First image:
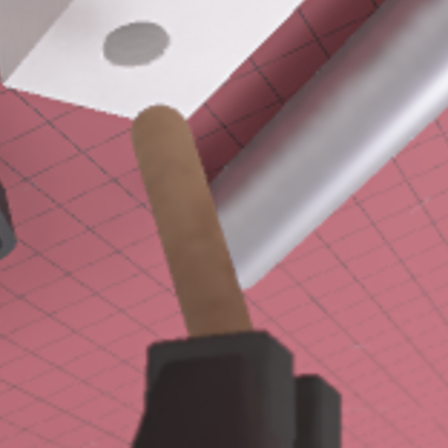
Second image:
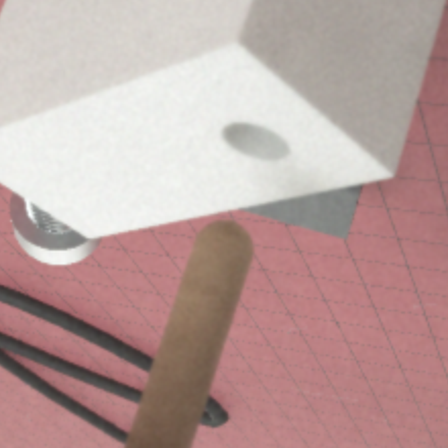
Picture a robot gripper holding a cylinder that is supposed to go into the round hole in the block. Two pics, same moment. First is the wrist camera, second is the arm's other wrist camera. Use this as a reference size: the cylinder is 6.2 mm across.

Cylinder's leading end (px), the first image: (153, 111)
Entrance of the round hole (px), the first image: (136, 45)
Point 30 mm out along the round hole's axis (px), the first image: (205, 274)
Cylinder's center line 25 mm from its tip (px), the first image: (215, 312)
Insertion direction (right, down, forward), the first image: [-0.31, -0.84, 0.45]
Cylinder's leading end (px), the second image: (232, 224)
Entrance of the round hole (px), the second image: (255, 143)
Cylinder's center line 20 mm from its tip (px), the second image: (173, 401)
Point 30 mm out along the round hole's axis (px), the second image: (169, 404)
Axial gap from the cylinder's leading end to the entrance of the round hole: 9.4 mm
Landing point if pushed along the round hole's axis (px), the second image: (257, 145)
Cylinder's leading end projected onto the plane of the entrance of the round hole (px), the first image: (132, 44)
